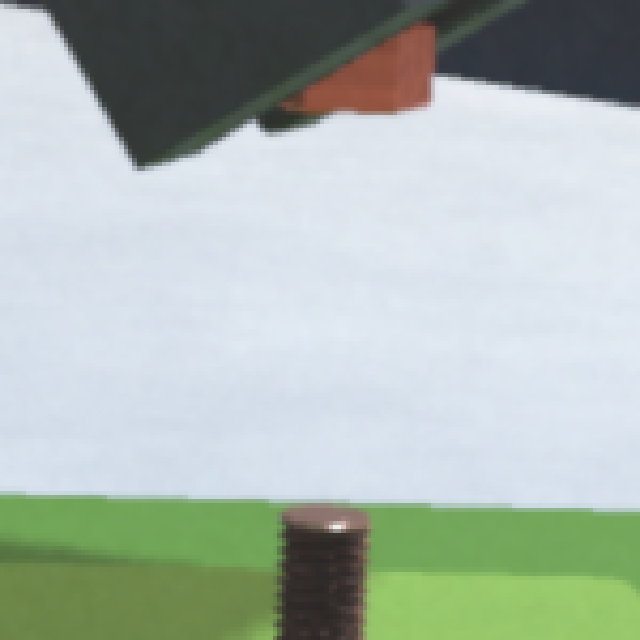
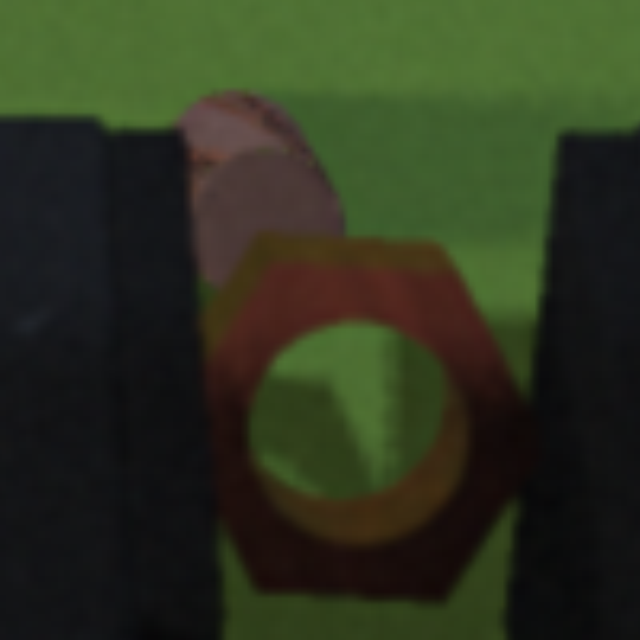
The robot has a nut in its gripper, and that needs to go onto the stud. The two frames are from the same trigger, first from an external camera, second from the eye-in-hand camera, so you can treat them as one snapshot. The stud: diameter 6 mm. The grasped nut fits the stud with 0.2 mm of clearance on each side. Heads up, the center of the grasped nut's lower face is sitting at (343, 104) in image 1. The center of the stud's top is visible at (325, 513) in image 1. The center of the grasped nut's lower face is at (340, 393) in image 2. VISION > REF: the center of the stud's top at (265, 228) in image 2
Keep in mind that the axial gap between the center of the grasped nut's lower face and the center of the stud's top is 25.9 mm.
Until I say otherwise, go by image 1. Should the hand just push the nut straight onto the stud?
Yes. It's lined up and straight, so slide it straight on.
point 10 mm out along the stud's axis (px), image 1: (333, 356)
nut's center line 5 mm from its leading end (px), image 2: (357, 432)
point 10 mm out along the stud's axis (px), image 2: (291, 283)
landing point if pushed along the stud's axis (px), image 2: (265, 233)
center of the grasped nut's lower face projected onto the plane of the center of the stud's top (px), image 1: (323, 513)
